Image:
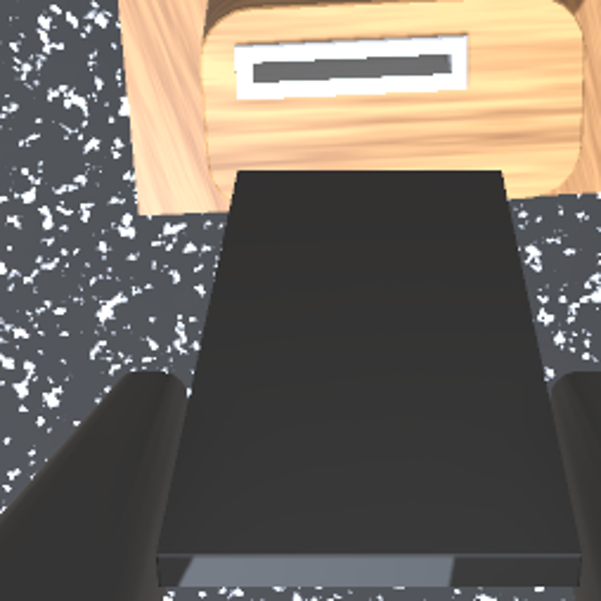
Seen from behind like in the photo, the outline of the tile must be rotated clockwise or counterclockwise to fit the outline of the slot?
counterclockwise
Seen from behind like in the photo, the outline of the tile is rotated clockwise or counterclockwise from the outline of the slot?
clockwise
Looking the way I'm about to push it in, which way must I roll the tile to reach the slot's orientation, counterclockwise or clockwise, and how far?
Counterclockwise, 2°.
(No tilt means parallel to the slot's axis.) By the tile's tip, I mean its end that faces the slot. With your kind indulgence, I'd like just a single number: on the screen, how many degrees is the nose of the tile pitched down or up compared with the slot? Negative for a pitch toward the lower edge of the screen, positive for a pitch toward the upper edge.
+4°
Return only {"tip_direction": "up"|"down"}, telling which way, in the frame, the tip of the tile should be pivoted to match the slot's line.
{"tip_direction": "down"}
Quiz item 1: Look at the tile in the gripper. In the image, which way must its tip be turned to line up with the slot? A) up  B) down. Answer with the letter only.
B
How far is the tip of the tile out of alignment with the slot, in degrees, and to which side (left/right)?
4 degrees, right
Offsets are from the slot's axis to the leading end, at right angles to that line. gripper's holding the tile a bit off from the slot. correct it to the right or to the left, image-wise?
to the right
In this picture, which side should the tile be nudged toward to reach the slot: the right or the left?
It should be nudged toward the right.
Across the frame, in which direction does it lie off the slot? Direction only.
left
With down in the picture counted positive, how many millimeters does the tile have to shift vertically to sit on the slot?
2 mm
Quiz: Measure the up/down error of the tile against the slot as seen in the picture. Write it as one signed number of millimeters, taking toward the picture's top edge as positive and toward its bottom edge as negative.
+2 mm
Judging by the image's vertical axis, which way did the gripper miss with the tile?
Up
